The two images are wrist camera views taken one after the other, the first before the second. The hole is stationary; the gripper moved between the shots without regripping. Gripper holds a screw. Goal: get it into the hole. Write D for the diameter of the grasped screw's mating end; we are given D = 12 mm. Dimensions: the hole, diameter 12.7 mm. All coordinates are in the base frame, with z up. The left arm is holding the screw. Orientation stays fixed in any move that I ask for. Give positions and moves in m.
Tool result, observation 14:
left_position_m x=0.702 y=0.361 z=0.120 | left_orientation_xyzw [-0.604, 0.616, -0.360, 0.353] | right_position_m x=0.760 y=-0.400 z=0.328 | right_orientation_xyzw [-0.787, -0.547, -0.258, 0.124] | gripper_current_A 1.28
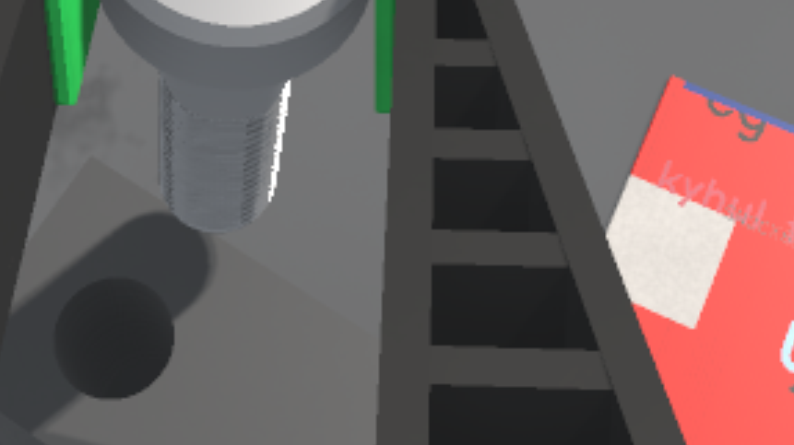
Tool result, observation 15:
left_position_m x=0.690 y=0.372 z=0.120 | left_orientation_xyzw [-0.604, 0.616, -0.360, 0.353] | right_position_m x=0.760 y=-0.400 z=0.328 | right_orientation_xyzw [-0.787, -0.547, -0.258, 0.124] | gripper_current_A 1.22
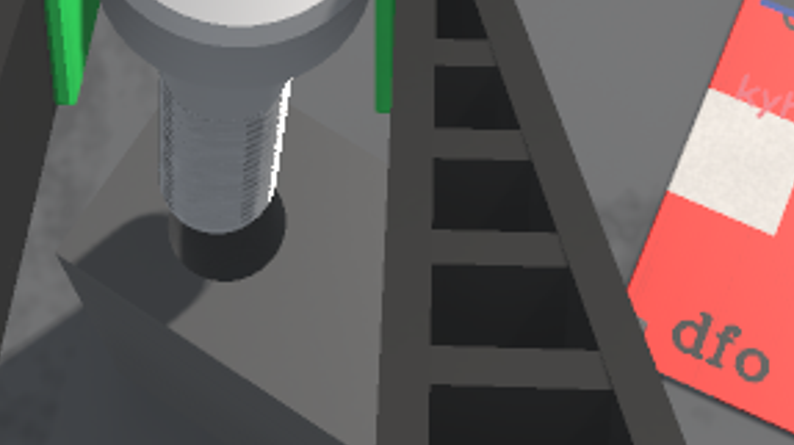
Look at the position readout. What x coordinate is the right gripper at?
0.760
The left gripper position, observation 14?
x=0.702 y=0.361 z=0.120
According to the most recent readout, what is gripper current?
1.22 A
